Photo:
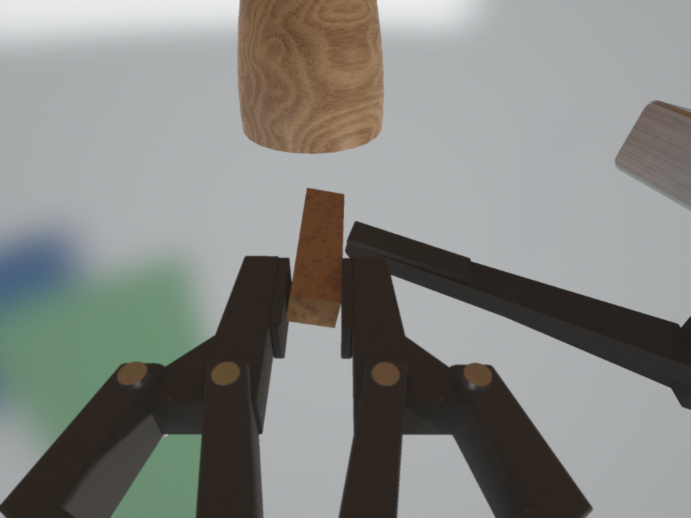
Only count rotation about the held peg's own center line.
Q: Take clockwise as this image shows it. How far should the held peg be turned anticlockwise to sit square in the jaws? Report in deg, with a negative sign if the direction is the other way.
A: 10
